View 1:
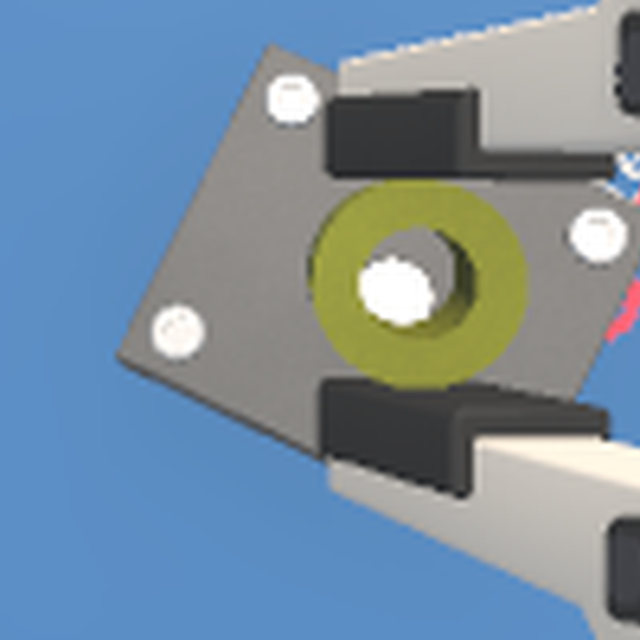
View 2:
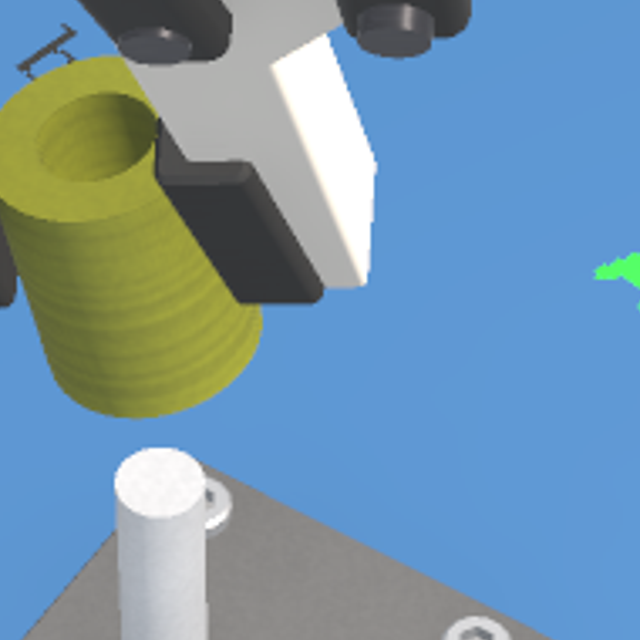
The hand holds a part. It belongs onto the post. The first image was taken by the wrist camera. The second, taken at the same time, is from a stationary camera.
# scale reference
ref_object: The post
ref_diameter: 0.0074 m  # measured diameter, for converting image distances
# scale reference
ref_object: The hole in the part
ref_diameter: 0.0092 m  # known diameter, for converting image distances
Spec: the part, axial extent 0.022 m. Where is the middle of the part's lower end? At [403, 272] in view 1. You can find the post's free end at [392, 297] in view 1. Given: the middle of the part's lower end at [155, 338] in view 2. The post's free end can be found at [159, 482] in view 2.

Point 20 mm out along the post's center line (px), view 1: [404, 268]
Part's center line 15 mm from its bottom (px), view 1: [413, 280]
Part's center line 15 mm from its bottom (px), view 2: [115, 202]
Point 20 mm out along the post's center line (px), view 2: [155, 318]
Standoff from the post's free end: 17.7 mm
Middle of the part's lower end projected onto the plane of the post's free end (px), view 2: [159, 482]
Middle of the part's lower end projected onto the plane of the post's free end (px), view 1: [392, 297]

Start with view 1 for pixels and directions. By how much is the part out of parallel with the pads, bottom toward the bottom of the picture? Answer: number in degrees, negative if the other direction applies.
0

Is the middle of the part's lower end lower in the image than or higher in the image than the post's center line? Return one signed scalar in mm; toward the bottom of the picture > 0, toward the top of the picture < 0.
0.0

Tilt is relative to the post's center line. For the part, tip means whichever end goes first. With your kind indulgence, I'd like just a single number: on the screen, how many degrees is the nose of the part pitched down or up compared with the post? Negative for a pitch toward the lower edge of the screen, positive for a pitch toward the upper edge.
+11°

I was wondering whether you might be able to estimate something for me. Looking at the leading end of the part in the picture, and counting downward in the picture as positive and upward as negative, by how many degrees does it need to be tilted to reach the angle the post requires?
+11°
